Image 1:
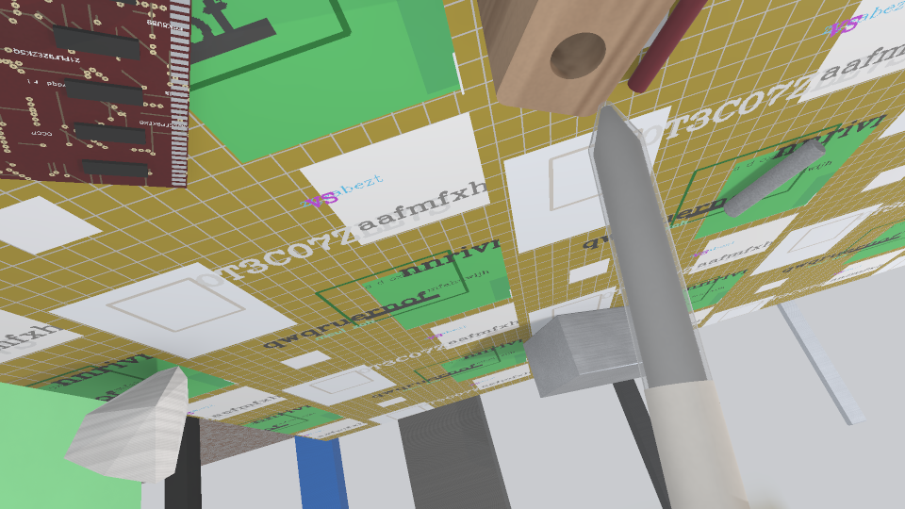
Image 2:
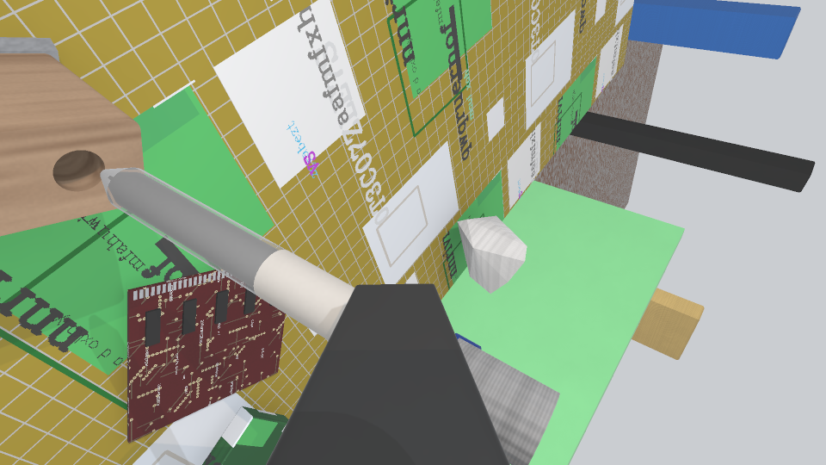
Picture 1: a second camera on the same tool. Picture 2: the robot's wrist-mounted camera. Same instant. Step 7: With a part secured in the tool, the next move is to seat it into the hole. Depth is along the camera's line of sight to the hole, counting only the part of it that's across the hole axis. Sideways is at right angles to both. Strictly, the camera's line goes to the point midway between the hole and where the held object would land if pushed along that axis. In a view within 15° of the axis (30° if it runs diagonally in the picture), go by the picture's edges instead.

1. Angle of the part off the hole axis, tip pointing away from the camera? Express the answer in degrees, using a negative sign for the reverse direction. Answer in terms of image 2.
-2

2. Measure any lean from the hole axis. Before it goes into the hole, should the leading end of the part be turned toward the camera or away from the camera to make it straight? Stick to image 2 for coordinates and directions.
away

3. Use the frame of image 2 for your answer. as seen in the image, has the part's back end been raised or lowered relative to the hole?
it's been raised.

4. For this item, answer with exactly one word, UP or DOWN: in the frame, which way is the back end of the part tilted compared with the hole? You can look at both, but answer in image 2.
UP
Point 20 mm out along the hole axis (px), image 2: (125, 215)
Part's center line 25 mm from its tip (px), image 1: (640, 242)
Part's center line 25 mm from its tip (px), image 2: (189, 223)
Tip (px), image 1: (605, 105)
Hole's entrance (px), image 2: (80, 171)
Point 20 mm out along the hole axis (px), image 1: (607, 144)
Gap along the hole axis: 9.4 mm
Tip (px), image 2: (105, 174)
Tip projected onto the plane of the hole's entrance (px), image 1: (591, 66)
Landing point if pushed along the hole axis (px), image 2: (85, 154)
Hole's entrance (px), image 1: (577, 56)

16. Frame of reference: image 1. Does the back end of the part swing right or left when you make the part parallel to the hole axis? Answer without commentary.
Right

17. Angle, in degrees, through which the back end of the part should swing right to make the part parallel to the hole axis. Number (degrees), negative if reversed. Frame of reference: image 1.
+4

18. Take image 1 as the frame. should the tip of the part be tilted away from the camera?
yes
